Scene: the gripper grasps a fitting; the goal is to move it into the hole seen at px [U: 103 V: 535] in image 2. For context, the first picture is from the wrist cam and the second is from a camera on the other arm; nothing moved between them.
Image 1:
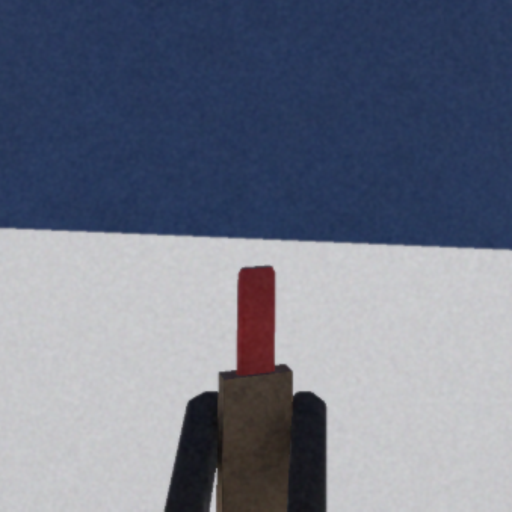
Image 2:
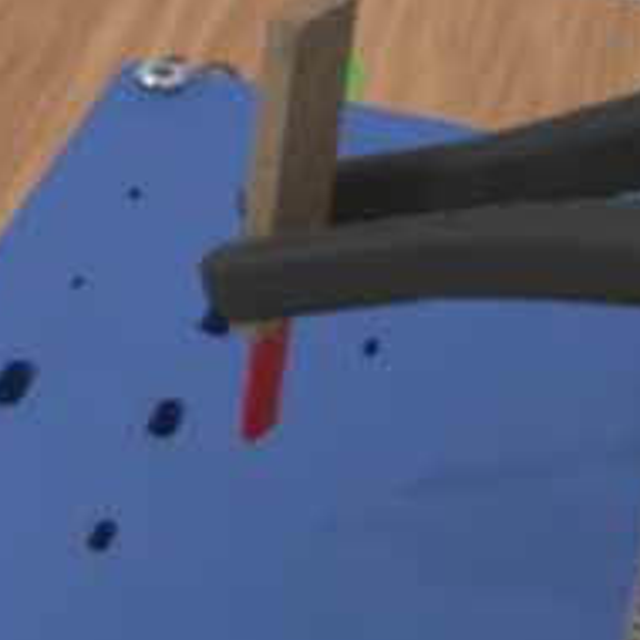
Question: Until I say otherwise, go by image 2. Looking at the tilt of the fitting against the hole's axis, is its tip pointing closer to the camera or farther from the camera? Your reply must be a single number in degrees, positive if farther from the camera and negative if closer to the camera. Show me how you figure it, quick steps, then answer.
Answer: Tip at (257, 432)
30 mm back along its center line: (299, 112)
If it were straight, that would be at (299, 105)
The difference has a component of 6.8 px closer to the camera
At about 5.78 px/mm, that's 6.8 / 5.78 = 1.2 mm
Its rear end leans asin(1.2 / 30) = 2° that way, so its tip points farther from the camera
=> 2
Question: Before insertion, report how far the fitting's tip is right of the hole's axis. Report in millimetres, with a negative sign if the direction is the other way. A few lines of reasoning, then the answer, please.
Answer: Tip at (257, 432), hole at (103, 535)
Gap along the axis ≈ 9.4 mm
Pushed straight in, it lands at (245, 524)
Its miss has a component of 140.3 px right
Scale that way ≈ 11.71 px/mm
Offset = 140.3 / 11.71 = 12.0 mm
=> 12.0
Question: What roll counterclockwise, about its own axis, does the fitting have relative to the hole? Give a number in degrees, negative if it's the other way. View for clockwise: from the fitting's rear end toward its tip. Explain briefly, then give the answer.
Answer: Across its tip, its midline runs from (251, 429) to (263, 435)
Matched to the hole, that would run from (249, 430) to (264, 434)
So it's rolled about 22° clockwise
=> -22
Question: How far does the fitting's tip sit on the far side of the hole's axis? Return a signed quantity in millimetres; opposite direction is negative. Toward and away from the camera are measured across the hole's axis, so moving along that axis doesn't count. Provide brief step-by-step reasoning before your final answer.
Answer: Image 2: tip at (257, 432), hole at (103, 535)
Image 1: tip at (256, 267), hole at (317, 176)
Let g be the gap along the axis, d the offset away from image 2's camera, and s the offset to the right in image 2
s ≈ 12.0 mm
In image 2 it looks 9.7 mm out along the axis: 0.82 g + 0.58 d - 0.02 s = 9.7
In image 1 it looks -6.6 mm across the axis (right is positive): -0.97 d - 0.23 s = -6.6
Solving: g = 9.3 mm, d = 4.0 mm
=> 4.0
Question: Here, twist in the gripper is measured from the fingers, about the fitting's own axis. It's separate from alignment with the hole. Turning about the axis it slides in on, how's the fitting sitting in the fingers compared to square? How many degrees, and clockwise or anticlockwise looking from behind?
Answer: 21 degrees clockwise
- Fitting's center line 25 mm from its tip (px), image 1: (254, 498)
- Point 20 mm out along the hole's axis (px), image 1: (310, 336)
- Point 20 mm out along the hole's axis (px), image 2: (121, 332)
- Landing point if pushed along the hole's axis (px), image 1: (260, 184)
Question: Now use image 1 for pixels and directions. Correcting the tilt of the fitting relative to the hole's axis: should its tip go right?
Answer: Yes
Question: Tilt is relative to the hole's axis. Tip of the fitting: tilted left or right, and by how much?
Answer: Left by 2°
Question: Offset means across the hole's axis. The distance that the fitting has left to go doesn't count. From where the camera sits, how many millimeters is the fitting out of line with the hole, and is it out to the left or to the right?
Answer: 7.0 mm, to the left
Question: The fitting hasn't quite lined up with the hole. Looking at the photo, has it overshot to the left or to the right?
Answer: It has overshot to the left.
